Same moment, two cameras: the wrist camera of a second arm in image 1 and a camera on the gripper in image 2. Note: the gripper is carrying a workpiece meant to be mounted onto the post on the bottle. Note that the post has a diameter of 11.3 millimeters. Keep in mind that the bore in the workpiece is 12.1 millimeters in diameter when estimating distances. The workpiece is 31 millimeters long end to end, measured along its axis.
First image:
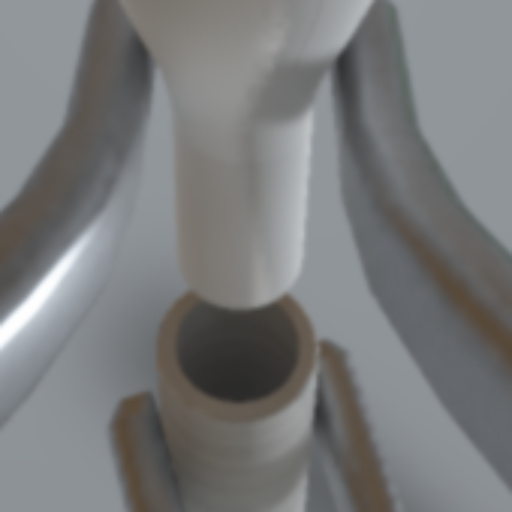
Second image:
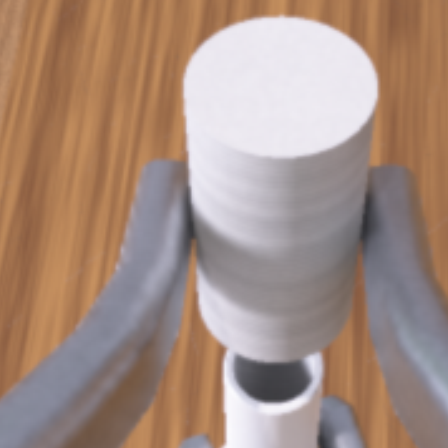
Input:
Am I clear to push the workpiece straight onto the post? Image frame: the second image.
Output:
Yes. It's lined up and straight, so push it straight on.
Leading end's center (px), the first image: (237, 344)
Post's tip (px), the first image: (239, 254)
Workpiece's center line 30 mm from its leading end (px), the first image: (234, 491)
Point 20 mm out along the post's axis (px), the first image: (236, 374)
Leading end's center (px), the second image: (275, 295)
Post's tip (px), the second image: (273, 366)
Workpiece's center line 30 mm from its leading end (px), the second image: (280, 95)
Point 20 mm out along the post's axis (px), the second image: (276, 265)
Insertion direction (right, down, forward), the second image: [0.00, 0.68, 0.73]
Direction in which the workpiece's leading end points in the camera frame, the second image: [0.00, 0.68, 0.73]
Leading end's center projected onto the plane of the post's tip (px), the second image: (273, 366)
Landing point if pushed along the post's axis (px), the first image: (239, 254)
